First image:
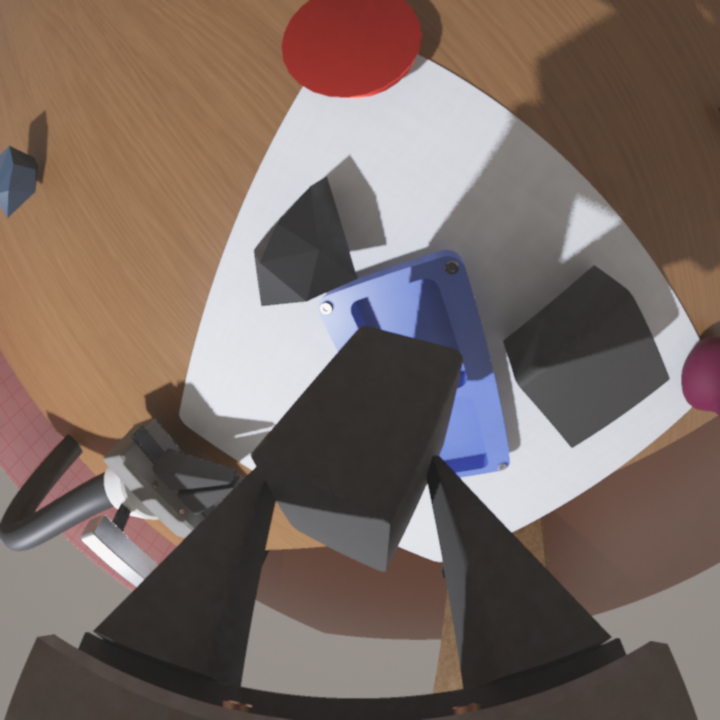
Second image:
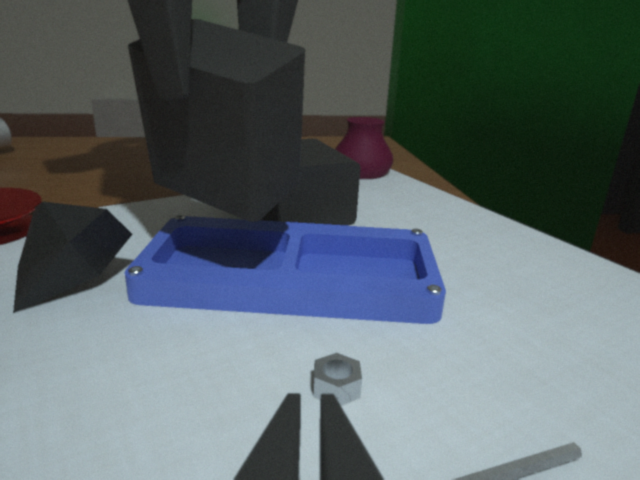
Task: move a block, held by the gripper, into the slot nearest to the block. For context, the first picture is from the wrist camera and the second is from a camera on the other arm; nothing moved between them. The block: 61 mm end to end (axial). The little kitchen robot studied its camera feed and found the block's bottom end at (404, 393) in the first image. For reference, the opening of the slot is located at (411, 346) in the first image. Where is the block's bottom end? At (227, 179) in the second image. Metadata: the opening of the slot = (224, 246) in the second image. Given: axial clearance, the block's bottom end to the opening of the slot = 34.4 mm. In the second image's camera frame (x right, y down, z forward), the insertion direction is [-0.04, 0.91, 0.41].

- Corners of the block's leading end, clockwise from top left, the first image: (356, 323), (465, 351), (442, 450), (363, 422)
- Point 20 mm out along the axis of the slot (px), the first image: (407, 368)
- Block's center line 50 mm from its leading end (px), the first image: (344, 497)
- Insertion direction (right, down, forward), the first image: [0.22, -0.52, 0.83]
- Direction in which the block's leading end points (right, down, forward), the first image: [0.46, -0.59, 0.66]
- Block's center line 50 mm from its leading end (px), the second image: (220, 75)
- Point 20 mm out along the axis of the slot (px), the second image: (223, 208)
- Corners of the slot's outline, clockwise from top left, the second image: (177, 225), (291, 232), (280, 270), (147, 262)
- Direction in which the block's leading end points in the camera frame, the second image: [-0.06, 0.75, 0.66]
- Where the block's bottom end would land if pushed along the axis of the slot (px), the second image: (230, 246)
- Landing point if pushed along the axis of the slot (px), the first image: (412, 351)
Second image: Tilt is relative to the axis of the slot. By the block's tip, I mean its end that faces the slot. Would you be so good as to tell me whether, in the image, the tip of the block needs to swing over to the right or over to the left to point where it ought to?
It needs to swing 2° over to the left.
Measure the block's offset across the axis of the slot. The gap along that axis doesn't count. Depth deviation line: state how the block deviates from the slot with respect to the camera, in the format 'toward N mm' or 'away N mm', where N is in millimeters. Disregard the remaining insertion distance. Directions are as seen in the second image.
toward 1 mm
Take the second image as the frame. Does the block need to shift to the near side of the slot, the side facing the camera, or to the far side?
far
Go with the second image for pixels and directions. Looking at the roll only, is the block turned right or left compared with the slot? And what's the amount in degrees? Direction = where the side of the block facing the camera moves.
Left, 24°
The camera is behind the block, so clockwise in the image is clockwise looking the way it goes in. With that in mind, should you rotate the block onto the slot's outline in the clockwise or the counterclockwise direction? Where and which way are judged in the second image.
Rotate it in the counterclockwise direction.
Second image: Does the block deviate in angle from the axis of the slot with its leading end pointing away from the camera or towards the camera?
Away
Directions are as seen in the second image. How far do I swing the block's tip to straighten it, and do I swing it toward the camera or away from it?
17°, toward the camera
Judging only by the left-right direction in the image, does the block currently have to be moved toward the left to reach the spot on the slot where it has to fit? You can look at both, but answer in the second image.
Yes
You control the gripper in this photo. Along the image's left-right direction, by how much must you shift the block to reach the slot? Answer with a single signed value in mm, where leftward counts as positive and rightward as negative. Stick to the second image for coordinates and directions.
+3 mm
